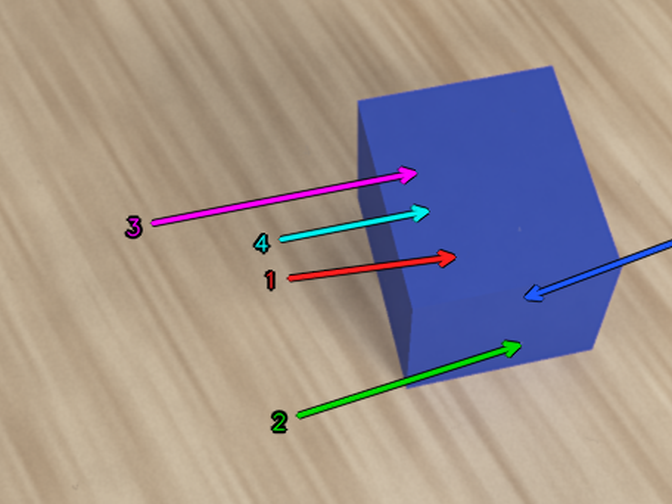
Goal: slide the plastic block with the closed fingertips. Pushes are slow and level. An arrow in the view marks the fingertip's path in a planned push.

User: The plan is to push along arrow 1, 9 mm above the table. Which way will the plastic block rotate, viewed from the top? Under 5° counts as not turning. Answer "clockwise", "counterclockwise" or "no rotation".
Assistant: no rotation
